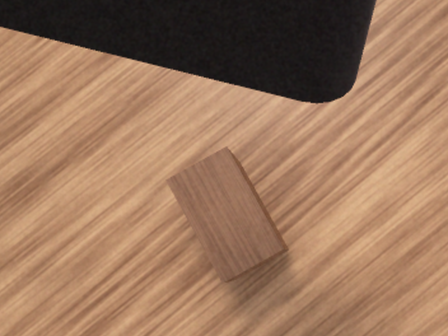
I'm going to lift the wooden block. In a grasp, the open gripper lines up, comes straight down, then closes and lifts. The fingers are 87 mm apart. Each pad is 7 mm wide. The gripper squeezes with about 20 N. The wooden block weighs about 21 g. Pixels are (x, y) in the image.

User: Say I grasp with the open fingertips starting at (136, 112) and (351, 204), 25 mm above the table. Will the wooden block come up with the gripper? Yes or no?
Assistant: No
